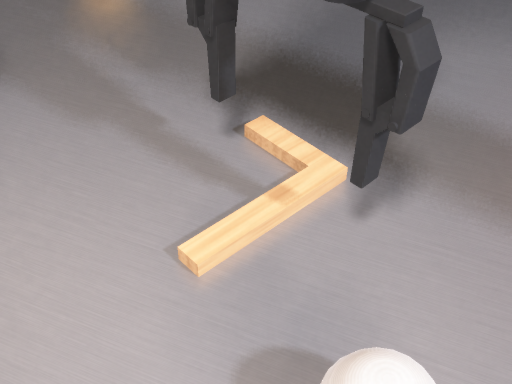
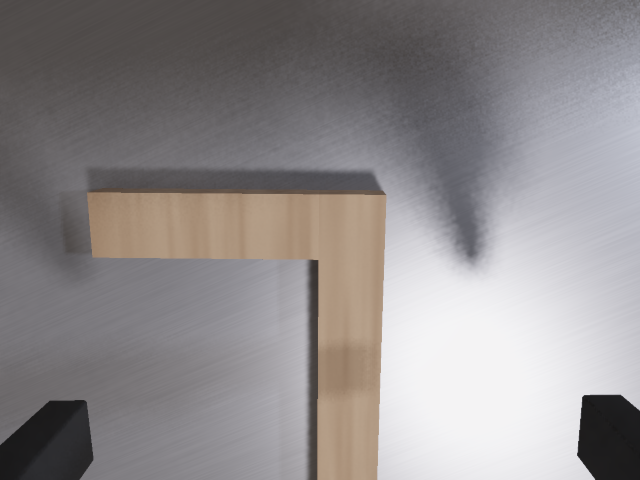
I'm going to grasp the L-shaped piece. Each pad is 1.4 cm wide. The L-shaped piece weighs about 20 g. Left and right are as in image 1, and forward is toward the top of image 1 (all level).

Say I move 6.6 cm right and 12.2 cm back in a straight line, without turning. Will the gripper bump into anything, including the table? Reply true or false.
false
